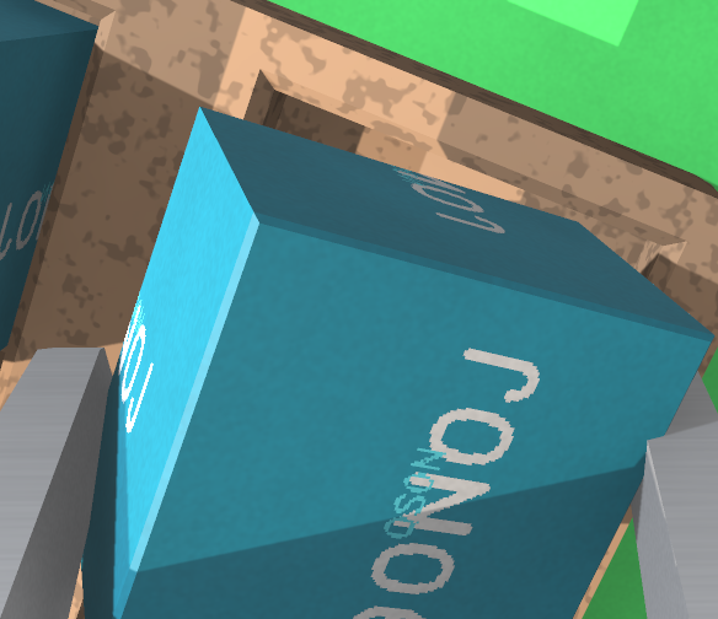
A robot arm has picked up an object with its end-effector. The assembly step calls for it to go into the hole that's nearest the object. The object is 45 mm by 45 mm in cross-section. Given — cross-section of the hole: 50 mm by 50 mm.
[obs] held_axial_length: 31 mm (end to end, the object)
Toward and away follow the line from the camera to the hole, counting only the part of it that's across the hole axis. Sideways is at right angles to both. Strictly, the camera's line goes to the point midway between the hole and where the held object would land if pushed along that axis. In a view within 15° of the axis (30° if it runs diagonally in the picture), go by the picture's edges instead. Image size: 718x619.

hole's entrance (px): (395, 356)
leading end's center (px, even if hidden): (332, 350)
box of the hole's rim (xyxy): [147, 91, 665, 590]
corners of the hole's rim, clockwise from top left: (270, 91), (665, 249), (505, 590), (147, 454)
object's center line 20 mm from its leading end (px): (381, 443)
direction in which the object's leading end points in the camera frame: [-0.33, -0.42, 0.85]
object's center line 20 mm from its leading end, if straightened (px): (299, 418)
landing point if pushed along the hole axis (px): (348, 318)

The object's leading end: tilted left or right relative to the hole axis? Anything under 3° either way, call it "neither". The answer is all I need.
left

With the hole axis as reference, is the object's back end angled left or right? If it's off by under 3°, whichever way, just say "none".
right

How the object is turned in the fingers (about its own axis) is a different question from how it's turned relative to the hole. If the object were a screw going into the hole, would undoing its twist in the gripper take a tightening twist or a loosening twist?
It would take a loosening twist of 23 degrees.

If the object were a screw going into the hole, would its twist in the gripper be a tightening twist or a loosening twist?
It would be a tightening twist of 23 degrees.

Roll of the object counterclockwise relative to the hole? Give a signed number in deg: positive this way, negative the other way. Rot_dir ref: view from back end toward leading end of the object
0

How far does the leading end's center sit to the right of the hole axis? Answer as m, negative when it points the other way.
-0.0071

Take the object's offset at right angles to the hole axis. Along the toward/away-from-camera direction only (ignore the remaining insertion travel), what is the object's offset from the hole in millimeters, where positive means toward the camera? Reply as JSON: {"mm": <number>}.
{"mm": 2.4}
